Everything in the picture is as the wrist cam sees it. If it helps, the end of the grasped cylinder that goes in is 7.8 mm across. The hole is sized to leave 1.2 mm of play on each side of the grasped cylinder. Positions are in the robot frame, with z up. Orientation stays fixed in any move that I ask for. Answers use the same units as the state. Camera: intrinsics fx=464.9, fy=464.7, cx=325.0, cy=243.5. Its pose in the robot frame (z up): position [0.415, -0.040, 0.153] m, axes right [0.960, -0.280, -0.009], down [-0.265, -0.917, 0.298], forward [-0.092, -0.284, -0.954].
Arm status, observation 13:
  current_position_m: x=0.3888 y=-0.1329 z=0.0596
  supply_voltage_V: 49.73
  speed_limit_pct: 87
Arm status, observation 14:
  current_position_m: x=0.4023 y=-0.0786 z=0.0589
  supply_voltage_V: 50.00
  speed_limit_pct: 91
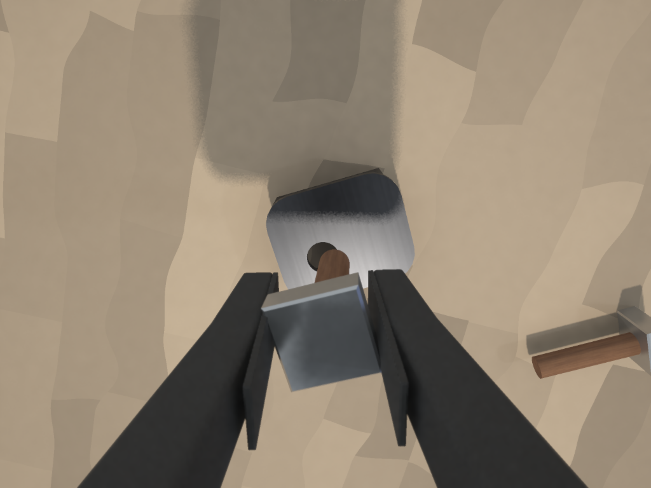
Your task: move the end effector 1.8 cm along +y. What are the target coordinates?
x=0.4023 y=-0.0606 z=0.0589

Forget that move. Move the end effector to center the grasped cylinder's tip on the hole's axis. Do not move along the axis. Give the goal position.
x=0.3973 y=-0.0841 z=0.0589
